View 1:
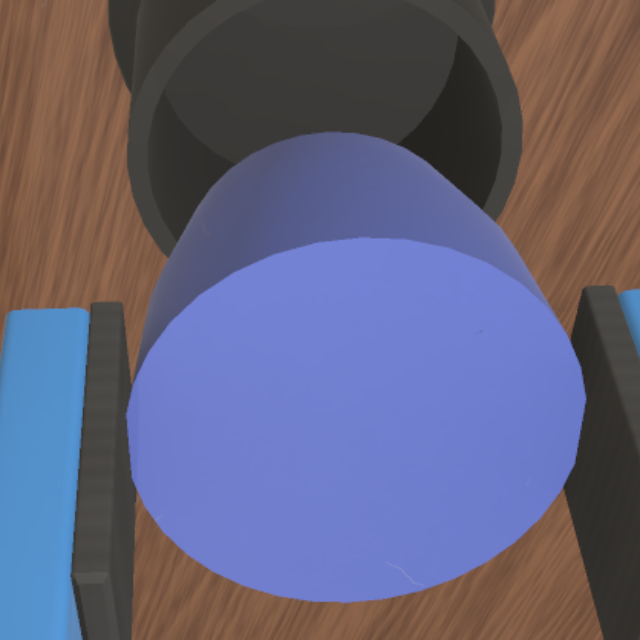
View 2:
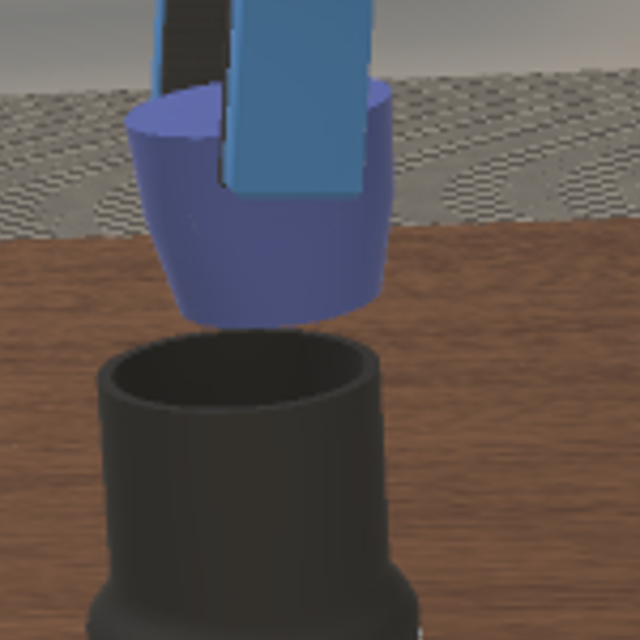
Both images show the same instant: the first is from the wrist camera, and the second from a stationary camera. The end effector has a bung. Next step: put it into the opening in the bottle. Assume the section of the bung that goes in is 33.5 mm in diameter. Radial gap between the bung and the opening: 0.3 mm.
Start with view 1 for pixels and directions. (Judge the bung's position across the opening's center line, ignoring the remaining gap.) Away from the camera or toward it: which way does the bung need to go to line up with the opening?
toward

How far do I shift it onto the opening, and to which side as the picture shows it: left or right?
1 mm to the right

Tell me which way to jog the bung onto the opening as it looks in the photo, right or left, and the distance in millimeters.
Right, 1 millimeter

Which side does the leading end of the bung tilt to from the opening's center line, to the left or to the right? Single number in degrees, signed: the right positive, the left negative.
-0.7

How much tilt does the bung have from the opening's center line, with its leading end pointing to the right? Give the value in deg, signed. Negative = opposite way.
-0.7

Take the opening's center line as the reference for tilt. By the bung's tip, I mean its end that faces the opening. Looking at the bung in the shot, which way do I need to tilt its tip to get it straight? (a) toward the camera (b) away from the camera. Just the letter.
a

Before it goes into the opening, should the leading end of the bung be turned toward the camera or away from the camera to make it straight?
toward

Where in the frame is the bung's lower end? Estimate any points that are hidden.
(326, 266)

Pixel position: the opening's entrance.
(324, 160)

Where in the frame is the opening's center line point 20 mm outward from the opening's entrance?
(342, 276)

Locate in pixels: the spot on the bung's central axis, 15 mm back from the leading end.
(340, 355)

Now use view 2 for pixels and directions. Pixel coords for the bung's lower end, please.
(280, 297)

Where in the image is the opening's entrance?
(238, 368)

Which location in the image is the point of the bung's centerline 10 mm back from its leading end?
(271, 225)

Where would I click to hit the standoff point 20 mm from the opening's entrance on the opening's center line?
(229, 222)

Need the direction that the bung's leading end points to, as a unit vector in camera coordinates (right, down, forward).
[0.12, 0.98, 0.16]

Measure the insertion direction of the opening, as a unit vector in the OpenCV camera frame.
[0.06, 0.99, 0.16]

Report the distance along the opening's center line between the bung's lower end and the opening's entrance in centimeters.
0.9 cm

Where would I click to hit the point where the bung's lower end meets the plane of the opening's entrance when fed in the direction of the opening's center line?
(283, 363)

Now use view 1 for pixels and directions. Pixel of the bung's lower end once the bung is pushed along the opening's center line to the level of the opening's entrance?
(319, 215)

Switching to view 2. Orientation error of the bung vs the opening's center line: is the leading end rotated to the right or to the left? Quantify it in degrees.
3.4° right
